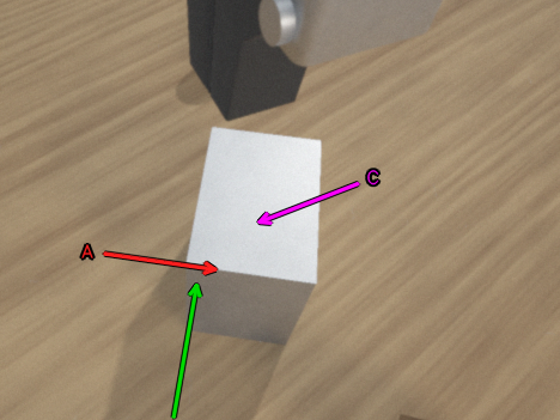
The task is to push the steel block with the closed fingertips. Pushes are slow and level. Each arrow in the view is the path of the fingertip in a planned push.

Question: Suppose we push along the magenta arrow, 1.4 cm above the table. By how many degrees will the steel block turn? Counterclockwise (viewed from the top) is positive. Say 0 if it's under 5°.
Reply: 20

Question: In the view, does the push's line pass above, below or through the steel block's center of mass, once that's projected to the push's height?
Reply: Above it

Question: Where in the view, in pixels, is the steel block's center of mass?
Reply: [250, 240]

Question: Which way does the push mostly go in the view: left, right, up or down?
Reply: left
